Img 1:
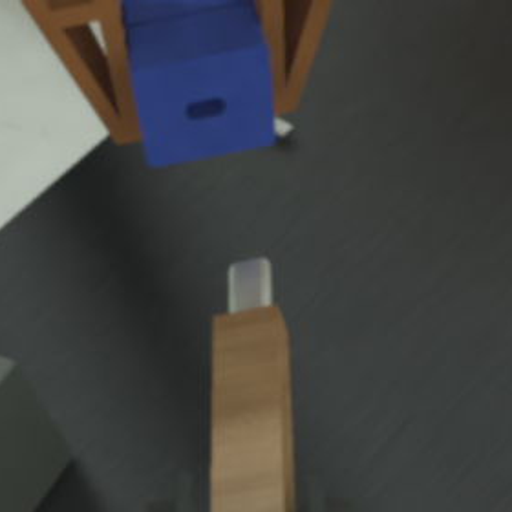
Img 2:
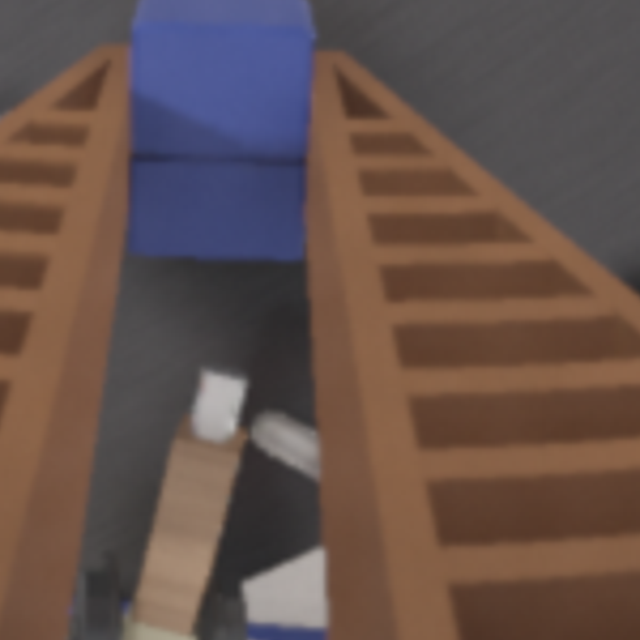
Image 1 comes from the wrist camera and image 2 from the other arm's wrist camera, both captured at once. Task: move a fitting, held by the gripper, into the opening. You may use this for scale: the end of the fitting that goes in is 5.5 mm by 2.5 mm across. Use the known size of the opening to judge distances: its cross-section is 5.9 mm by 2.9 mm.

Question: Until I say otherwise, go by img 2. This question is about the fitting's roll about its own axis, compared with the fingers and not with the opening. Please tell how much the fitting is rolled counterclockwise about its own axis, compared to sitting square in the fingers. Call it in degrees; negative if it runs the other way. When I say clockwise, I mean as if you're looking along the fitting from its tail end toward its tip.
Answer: 19

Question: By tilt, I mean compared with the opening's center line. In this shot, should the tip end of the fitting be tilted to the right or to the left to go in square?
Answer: It should be tilted to the left.

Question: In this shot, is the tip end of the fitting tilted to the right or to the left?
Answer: It's tilted to the right.

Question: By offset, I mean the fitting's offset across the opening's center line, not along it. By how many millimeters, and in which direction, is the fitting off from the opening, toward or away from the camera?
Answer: 8.8 mm away from the camera

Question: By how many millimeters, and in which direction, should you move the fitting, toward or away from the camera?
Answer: 8.8 mm toward the camera

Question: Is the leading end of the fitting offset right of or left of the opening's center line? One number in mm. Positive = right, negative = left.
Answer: 1.9

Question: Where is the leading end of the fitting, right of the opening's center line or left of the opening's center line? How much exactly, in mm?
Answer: Right, 1.9 mm

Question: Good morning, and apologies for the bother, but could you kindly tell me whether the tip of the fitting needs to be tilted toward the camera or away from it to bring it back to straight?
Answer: Away

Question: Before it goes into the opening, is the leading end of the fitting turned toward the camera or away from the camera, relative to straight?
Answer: toward

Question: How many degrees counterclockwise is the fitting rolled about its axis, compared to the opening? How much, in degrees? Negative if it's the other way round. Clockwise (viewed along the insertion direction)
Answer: 10
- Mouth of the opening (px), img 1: (205, 109)
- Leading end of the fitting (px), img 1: (250, 266)
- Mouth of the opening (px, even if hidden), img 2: (215, 228)
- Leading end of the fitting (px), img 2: (225, 372)
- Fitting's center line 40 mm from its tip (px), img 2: (171, 593)
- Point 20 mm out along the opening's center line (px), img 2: (209, 376)
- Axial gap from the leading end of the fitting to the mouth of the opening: 24.3 mm
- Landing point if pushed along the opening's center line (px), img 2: (233, 199)
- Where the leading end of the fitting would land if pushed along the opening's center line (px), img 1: (225, 157)
